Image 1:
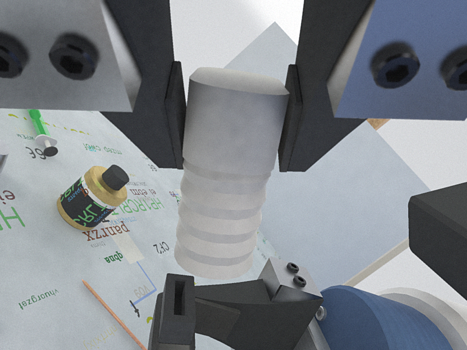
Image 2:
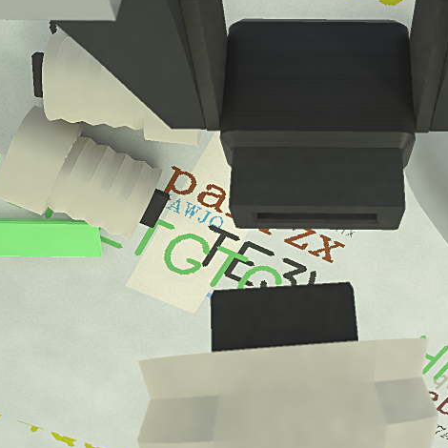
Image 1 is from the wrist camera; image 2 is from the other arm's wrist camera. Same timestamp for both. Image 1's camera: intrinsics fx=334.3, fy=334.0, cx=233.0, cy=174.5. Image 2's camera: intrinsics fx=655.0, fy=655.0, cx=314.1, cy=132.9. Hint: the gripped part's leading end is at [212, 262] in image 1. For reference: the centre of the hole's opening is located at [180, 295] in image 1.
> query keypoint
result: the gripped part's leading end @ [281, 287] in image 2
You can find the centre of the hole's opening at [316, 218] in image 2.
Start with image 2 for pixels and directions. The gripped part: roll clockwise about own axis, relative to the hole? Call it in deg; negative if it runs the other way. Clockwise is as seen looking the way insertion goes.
7
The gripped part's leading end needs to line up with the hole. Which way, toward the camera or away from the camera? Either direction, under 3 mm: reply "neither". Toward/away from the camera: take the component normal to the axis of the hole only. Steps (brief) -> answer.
Image 2: tip at [281, 287], hole at [316, 218]
Image 1: tip at [212, 262], hole at [180, 295]
Let g be the gap along the axis, d the offset away from image 2's camera, and s the offset to the right in image 2
s ≈ -3.5 mm
In image 2 it looks 6.6 mm out along the axis: 0.95 g + 0.31 d + 0.01 s = 6.6
In image 1 it looks 6.7 mm across the axis (right is positive): -0.99 d + 0.11 s = 6.7
Solving: g = 9.3 mm, d = -7.2 mm
Final answer: Away
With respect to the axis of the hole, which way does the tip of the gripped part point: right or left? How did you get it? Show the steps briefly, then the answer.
Tip at [281, 287]
10 mm back along its center line: [288, 399]
If it were straight, that would be at [278, 399]
The difference has a component of 9.8 px right
At about 11.09 px/mm, that's 9.8 / 11.09 = 0.9 mm
Its tail end leans asin(0.9 / 10) = 5° that way, so its tip points left
Final answer: Left
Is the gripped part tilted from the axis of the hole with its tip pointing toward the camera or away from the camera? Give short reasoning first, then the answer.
If it were straight, the gripped part would be seen about 78° from end-on
It's seen about 83° from end-on
Its tail end leans 83 - 78 = 5° away from the camera, so its tip points toward the camera
Final answer: Toward
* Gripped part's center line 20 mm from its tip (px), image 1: [221, 199]
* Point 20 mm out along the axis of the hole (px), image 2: [315, 411]
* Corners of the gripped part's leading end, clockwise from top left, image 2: [213, 290], [349, 281], [344, 285], [214, 293]
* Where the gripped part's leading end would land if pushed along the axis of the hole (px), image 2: [284, 195]
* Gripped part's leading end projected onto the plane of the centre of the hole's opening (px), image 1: [205, 290]
